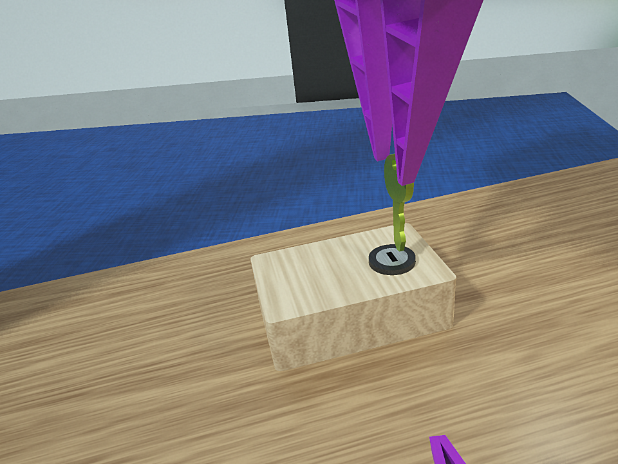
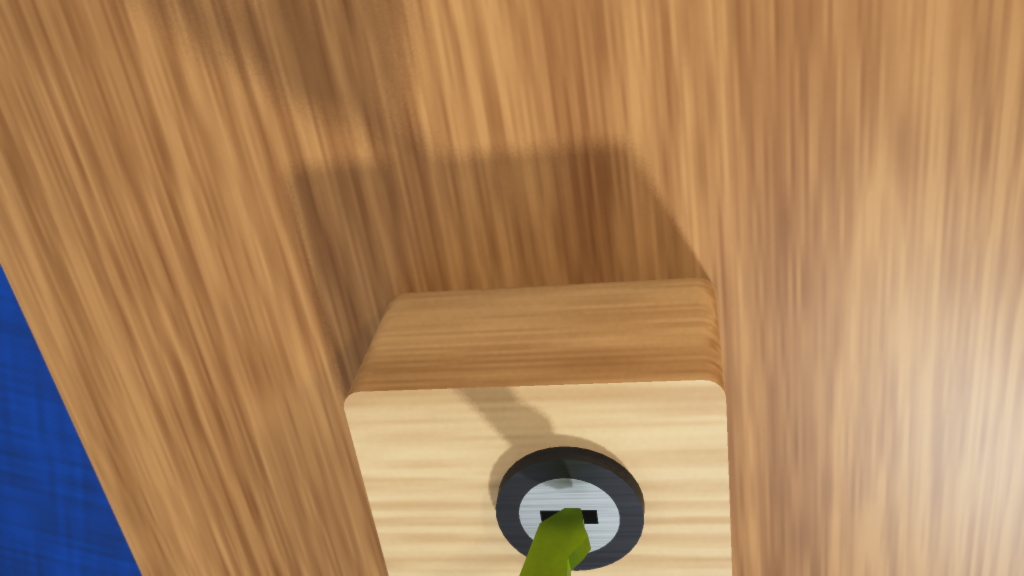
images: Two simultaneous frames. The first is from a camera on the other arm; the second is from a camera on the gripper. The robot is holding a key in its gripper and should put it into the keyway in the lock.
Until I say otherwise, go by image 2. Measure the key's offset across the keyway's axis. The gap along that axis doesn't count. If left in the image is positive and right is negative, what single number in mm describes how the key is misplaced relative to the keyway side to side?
-1 mm
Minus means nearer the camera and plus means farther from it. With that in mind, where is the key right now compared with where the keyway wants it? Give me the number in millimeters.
-3 mm
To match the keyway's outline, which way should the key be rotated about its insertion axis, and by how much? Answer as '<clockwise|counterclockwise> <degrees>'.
clockwise 5
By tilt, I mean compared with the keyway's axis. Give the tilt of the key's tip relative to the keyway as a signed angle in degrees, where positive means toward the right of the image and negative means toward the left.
+9°
